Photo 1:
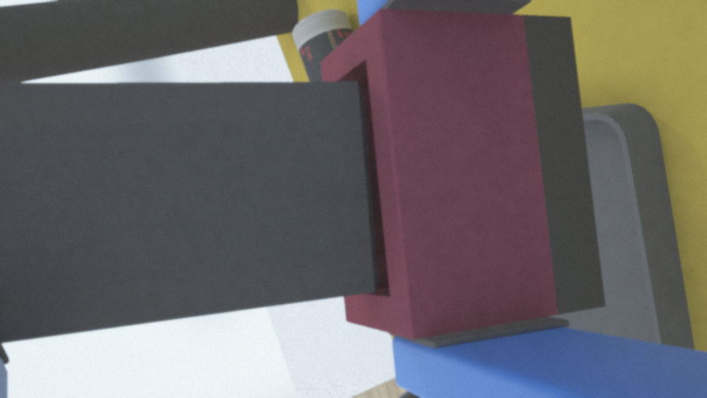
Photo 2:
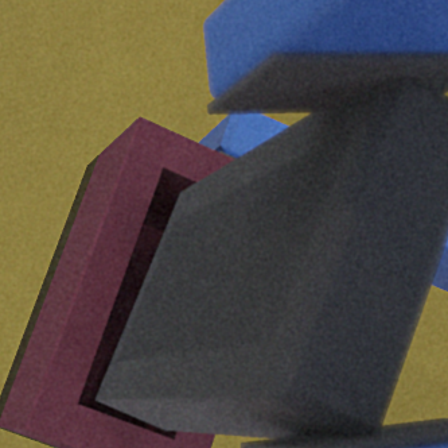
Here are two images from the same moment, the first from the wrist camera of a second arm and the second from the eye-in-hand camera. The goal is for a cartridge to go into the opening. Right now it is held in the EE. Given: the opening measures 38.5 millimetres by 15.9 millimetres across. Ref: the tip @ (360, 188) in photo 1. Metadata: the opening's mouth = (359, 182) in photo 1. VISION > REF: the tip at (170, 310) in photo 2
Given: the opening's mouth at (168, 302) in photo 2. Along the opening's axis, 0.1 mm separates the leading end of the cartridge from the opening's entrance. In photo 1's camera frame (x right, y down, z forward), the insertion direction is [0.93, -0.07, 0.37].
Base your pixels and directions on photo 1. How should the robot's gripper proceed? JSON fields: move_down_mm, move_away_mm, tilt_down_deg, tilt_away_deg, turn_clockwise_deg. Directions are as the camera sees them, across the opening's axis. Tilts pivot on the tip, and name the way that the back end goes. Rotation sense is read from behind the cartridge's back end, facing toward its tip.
{"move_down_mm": -1.0, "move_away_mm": 0.7, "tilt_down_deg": 0, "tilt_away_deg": 0, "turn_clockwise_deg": -3}
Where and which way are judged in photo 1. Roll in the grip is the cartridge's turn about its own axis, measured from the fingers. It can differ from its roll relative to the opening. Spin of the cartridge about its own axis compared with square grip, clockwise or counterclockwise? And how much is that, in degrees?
28° clockwise
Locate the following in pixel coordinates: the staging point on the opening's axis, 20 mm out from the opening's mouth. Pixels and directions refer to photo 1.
(244, 189)
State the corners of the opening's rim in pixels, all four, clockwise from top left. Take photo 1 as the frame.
(333, 83), (366, 58), (390, 296), (353, 292)
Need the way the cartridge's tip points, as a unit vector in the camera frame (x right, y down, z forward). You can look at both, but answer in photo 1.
[0.93, -0.07, 0.37]
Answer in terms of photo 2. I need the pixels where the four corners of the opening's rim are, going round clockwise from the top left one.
(163, 167), (253, 207), (174, 440), (77, 403)
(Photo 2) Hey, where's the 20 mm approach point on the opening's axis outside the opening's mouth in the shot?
(211, 289)
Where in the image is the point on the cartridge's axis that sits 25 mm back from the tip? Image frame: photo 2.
(226, 295)
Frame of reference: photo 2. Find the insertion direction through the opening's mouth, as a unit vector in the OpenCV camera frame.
[-0.31, 0.09, 0.95]
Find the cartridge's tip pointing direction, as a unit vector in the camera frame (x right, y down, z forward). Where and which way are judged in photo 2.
[-0.31, 0.09, 0.95]
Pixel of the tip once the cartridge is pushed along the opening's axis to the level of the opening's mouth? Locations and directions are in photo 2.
(170, 310)
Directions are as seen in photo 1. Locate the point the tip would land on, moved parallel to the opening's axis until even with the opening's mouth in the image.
(361, 188)
